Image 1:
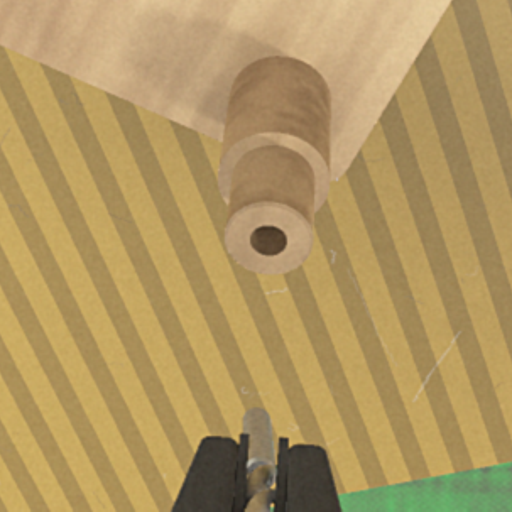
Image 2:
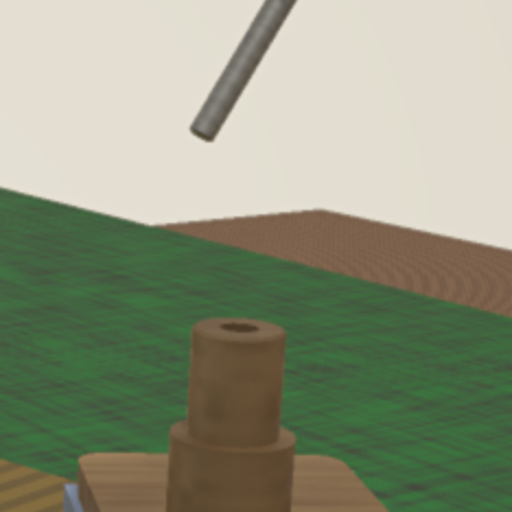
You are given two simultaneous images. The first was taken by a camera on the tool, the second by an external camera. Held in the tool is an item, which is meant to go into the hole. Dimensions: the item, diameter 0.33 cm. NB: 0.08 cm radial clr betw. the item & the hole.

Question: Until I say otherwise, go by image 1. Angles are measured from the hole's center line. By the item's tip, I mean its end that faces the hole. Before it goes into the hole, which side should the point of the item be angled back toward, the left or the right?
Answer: It should be angled back toward the right.
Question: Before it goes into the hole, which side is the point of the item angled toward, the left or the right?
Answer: It's angled toward the left.
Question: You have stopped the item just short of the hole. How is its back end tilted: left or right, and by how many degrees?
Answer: Right, 2°
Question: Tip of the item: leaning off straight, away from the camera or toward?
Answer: Away
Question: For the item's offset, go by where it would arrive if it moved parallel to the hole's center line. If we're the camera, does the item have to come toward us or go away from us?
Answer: toward us
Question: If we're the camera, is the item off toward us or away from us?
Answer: away from us
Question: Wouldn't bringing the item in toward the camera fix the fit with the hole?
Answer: Yes
